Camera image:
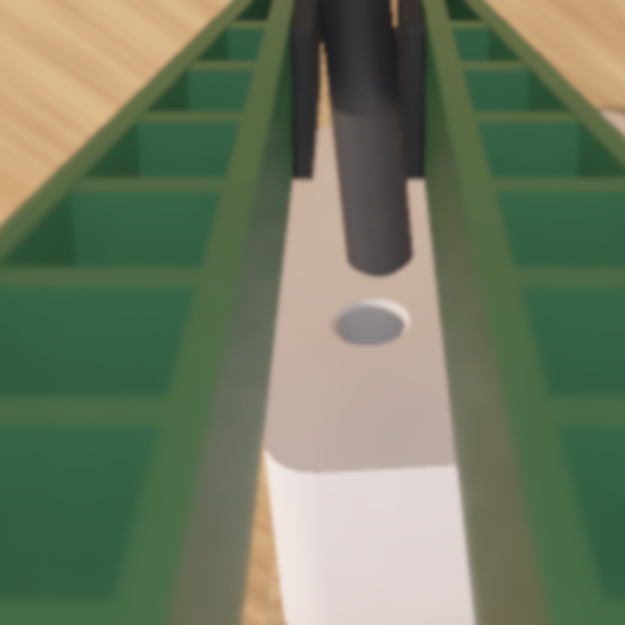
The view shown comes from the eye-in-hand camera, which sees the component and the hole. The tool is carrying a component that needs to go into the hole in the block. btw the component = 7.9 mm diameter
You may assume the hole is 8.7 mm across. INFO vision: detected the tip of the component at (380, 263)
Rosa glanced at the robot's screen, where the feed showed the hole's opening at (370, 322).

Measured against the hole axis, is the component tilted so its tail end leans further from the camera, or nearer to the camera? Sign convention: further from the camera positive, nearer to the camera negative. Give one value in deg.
-3
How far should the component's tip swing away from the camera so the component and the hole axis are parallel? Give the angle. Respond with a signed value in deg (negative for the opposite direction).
-3
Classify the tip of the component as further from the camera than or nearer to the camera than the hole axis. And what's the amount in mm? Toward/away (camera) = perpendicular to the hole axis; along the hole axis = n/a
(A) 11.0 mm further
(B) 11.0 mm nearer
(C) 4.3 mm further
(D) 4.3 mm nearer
D
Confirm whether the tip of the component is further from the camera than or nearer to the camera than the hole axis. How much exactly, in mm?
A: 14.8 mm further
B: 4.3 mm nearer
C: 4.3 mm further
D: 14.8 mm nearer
B
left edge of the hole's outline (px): (335, 324)
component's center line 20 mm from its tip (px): (366, 115)
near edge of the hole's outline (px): (371, 343)
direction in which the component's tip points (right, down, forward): [0.09, 0.90, 0.42]
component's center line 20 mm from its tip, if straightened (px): (369, 110)
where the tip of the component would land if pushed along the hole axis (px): (386, 341)
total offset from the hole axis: 4.7 mm
